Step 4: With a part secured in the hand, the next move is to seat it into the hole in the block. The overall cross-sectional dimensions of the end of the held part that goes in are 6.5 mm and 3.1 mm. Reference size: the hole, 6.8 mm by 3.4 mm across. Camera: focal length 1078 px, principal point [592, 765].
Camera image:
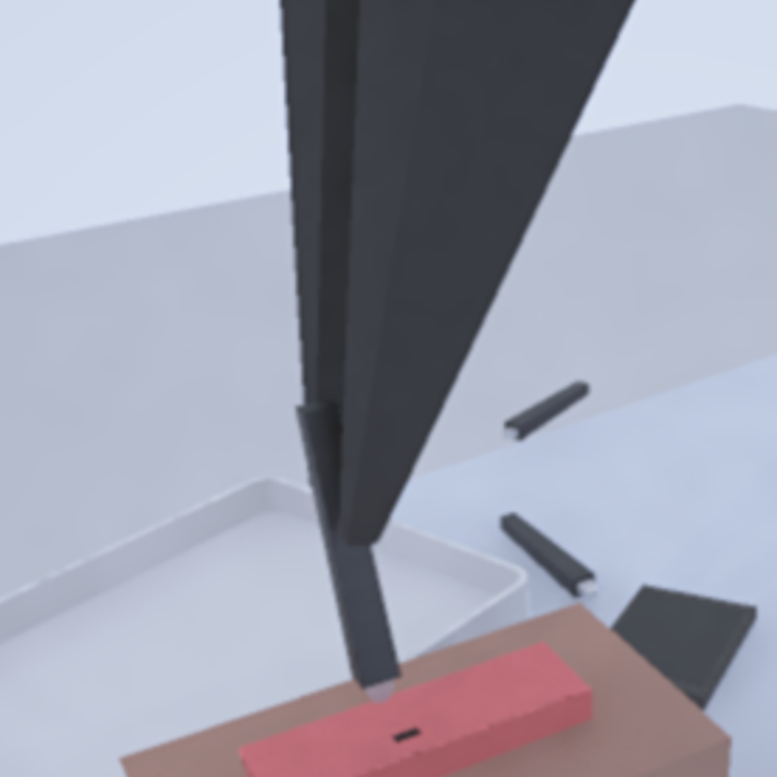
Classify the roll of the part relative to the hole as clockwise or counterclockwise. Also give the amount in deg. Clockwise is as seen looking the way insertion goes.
Hard to tell from this view: somewhere between 12.0° clockwise and 28.0° counterclockwise. A closer look or another angle would help.
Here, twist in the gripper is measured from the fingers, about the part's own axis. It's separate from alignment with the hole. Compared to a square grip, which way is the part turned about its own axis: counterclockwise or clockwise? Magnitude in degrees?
Hard to tell from this view: probably between 33.0° clockwise and 8.0° counterclockwise. A closer look or another angle would help.
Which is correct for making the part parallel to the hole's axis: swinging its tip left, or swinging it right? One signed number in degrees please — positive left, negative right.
1.3
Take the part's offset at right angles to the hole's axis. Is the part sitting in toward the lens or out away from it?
out
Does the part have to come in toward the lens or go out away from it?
in
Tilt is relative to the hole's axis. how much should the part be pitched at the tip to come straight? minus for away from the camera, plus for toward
-7.1°
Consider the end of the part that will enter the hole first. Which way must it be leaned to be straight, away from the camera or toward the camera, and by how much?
Away from the camera, 7.1°
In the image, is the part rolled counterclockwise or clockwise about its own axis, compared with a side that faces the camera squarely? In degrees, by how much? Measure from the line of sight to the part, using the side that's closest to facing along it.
Hard to tell from this view: somewhere between 17.0° clockwise and 23.0° counterclockwise. A closer look or another angle would help.
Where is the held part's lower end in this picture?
[382, 700]
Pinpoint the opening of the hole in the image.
[406, 734]
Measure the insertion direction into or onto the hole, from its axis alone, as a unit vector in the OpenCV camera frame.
[0.03, 0.76, 0.65]
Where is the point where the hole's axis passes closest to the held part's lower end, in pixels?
[401, 705]
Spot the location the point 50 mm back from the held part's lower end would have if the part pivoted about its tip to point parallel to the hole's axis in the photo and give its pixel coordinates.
[344, 509]
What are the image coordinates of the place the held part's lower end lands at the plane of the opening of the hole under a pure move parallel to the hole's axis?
[387, 729]
